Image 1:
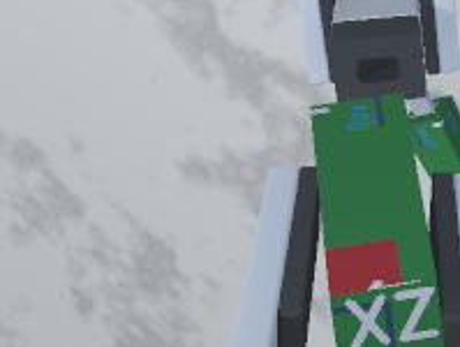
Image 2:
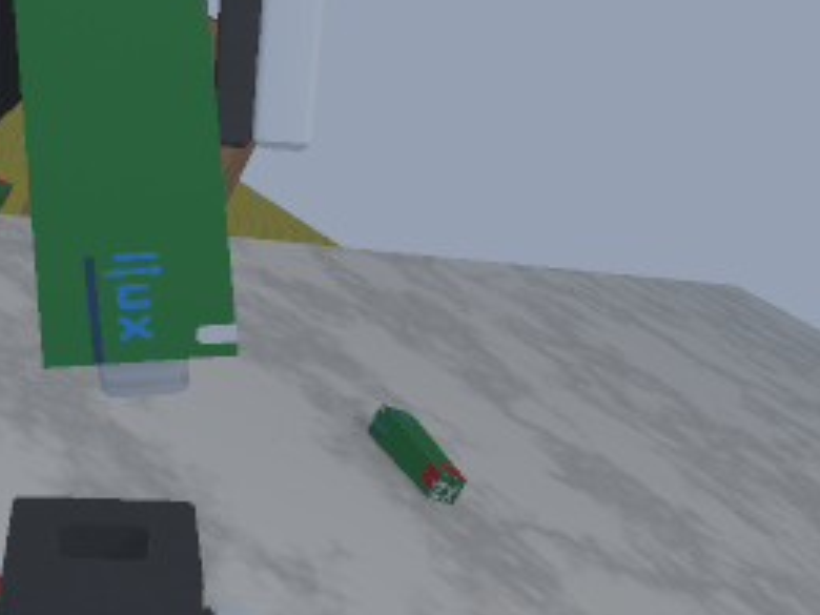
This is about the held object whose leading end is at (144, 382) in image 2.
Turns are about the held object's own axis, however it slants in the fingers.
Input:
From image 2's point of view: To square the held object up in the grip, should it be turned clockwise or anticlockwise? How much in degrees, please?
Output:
clockwise, 9 degrees
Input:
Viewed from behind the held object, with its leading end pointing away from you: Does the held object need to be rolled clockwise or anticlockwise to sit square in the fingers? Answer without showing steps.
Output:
clockwise
